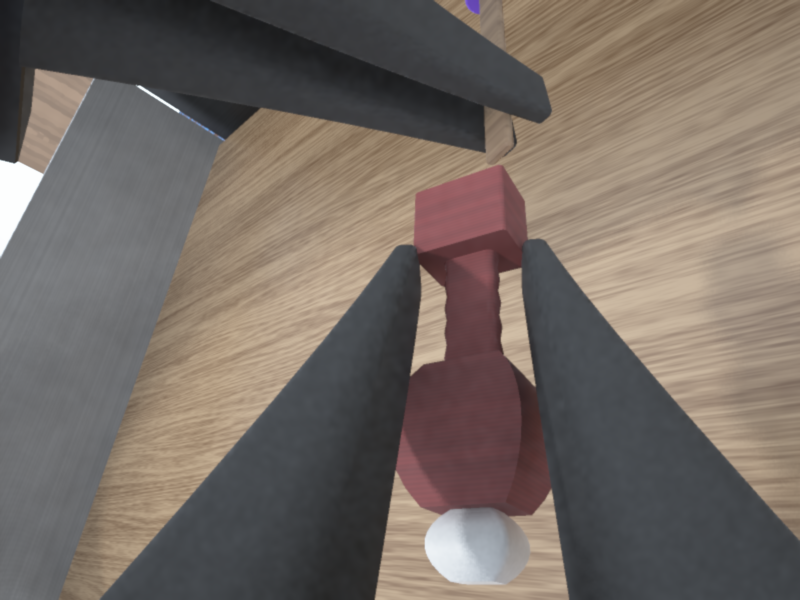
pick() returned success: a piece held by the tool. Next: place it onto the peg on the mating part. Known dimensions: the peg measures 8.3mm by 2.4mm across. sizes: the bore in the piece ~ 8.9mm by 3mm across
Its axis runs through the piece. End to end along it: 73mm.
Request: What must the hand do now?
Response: Roll the piece 28 degrees anticlockwise, as seen from its rear end. Shift the piece 6.8 mm to the right and 2.9 mm further from the camera. Then slide it straight on.
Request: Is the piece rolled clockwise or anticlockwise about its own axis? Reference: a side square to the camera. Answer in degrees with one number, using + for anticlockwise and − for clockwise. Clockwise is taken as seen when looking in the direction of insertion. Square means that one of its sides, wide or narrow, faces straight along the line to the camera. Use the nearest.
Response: +24
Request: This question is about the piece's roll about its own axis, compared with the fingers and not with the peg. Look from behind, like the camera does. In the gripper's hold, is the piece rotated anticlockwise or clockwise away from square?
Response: It's rotated anticlockwise by 23 degrees.
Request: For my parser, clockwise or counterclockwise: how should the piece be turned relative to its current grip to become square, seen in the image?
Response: clockwise
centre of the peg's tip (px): (499, 155)
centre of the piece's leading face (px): (470, 197)
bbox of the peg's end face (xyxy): [489, 145, 510, 164]
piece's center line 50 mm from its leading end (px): (475, 432)
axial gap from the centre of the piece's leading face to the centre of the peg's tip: 14.2 mm
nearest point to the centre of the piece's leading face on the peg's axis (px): (503, 204)
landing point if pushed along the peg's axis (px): (468, 148)
